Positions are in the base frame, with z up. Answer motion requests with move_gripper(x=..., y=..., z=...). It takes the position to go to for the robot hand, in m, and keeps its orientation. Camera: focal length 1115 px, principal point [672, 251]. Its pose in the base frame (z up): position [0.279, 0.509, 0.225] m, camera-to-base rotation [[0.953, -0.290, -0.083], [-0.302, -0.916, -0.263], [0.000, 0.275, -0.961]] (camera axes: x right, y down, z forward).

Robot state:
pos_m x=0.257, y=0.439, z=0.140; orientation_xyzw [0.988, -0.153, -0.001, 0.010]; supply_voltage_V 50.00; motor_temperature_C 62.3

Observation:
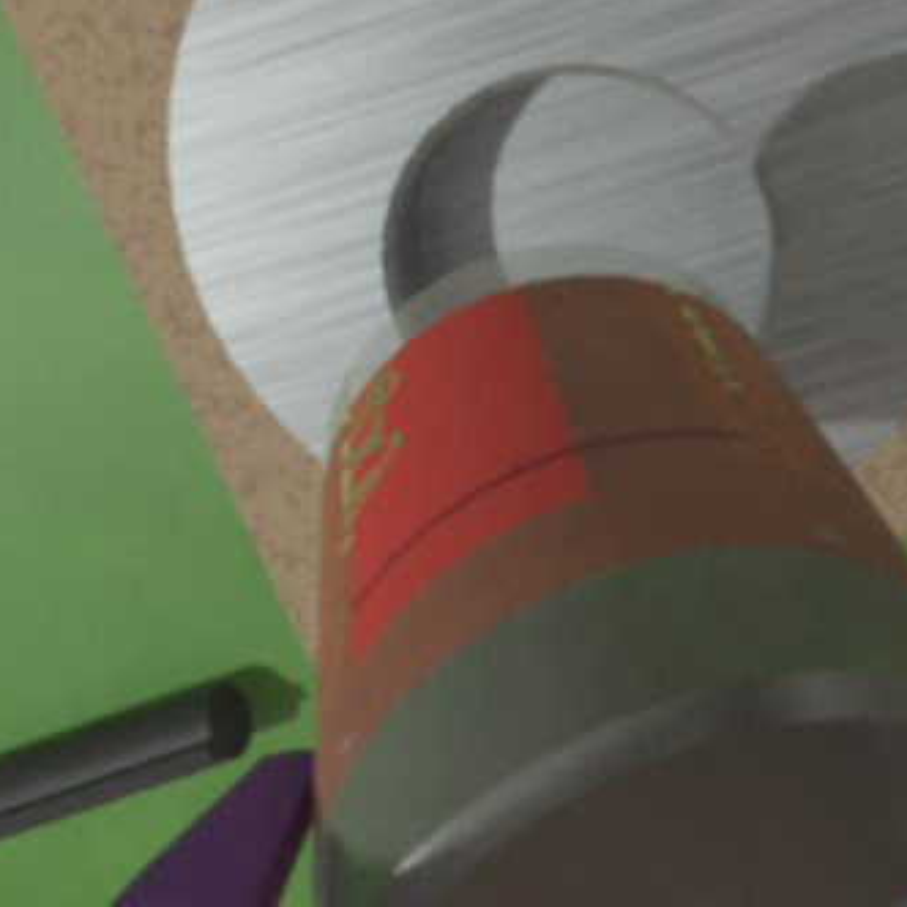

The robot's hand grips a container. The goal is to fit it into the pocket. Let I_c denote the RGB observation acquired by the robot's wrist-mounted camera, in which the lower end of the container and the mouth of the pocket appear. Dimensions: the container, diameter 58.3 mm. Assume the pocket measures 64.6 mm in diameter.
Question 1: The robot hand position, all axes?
x=0.257, y=0.439, z=0.140
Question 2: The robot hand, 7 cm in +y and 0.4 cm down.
move_gripper(x=0.257, y=0.509, z=0.136)
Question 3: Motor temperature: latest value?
62.3 C
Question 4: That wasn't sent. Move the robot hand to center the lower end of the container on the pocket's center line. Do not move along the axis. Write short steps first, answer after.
Now at x=0.257, y=0.439, z=0.140
Move by x=0.003, y=0.009, z=0.000
x: 0.257 + 0.003 = 0.260
y: 0.439 + 0.009 = 0.448
z: 0.140 + 0.000 = 0.140
Final answer: move_gripper(x=0.260, y=0.448, z=0.140)
